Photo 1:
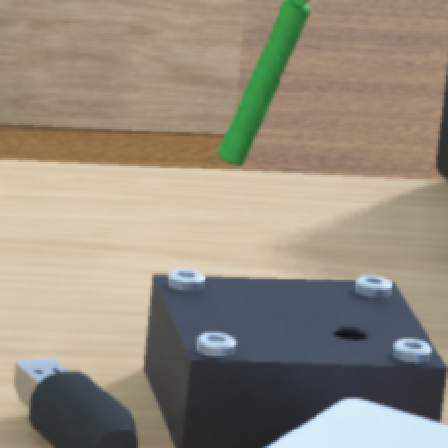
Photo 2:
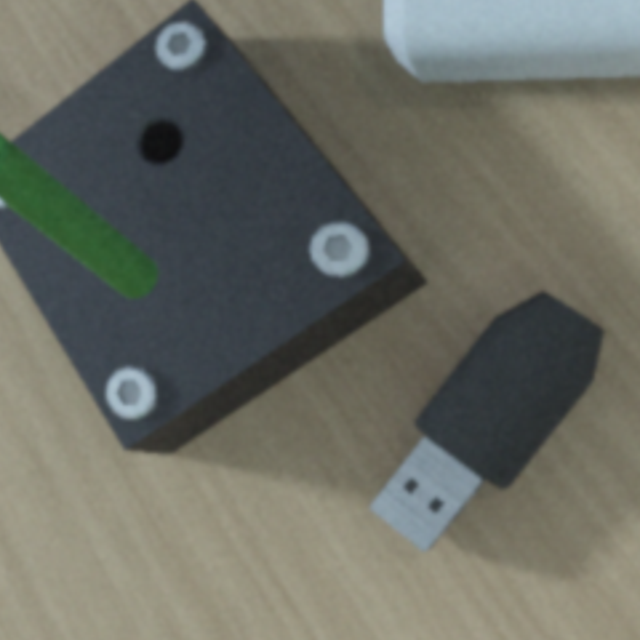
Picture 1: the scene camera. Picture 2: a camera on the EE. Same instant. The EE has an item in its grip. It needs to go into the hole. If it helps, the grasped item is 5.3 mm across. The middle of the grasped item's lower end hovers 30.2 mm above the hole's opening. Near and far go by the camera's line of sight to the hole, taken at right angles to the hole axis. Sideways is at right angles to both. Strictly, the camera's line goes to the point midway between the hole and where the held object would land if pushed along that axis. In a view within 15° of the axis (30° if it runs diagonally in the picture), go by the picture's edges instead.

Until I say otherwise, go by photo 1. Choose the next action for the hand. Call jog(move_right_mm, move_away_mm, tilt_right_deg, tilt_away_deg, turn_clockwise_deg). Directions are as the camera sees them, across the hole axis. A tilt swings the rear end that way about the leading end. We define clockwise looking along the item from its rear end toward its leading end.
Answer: jog(25.5, -1.7, -17, -4, 0)
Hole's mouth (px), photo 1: (350, 333)
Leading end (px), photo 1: (229, 160)
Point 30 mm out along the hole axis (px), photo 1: (368, 179)
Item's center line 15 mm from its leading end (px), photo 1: (261, 87)
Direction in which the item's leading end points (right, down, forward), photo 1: [-0.38, 0.89, 0.24]
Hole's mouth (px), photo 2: (160, 140)
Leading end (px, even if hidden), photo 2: (139, 278)
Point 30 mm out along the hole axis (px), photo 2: (80, 83)
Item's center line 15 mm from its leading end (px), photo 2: (72, 224)
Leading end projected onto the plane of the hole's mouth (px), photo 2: (216, 311)
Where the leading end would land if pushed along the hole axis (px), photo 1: (213, 314)
